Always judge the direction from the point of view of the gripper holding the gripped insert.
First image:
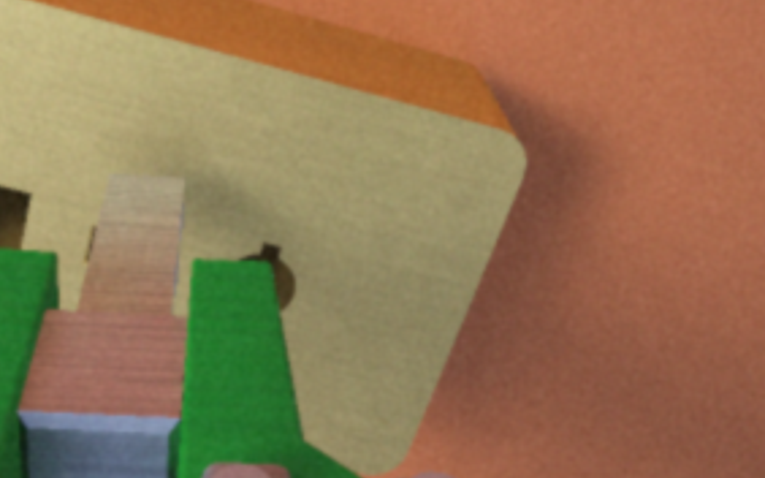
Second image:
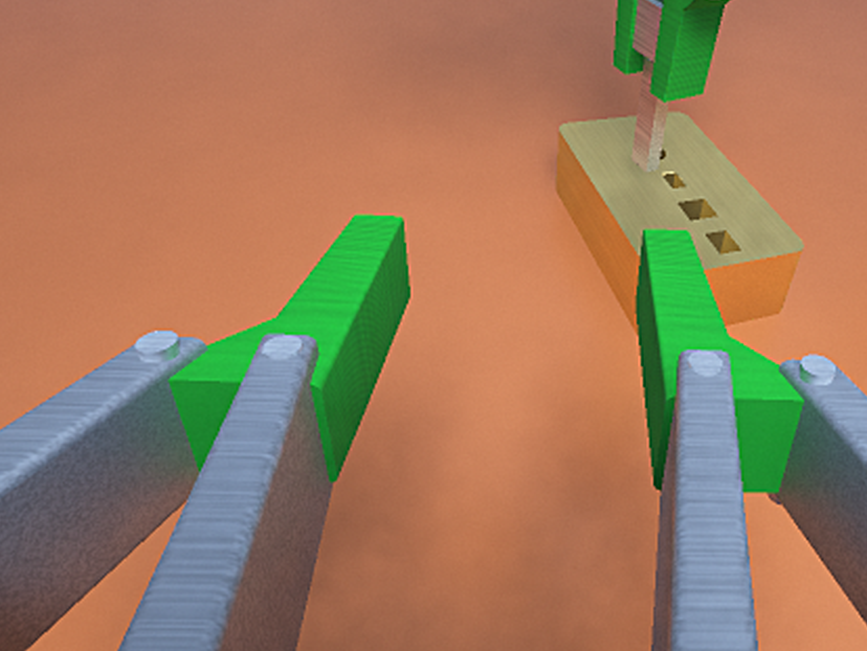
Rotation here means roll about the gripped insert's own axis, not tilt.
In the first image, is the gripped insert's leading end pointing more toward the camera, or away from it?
away
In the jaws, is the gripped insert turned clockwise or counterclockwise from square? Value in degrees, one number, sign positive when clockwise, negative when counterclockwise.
0
